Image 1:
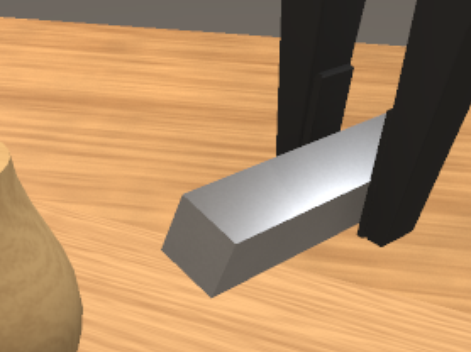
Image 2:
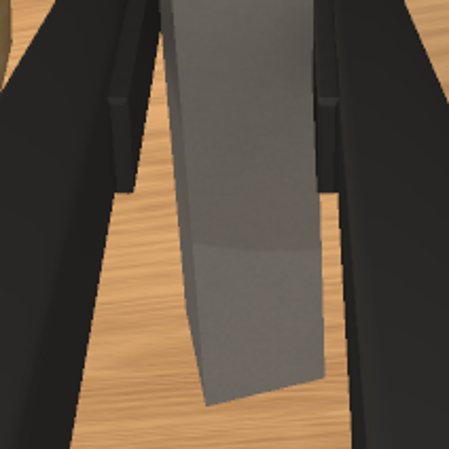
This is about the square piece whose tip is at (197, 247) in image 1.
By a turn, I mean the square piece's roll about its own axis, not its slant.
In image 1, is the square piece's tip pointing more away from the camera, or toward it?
toward
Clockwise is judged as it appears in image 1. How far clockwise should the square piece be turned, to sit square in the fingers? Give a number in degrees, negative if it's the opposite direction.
-14
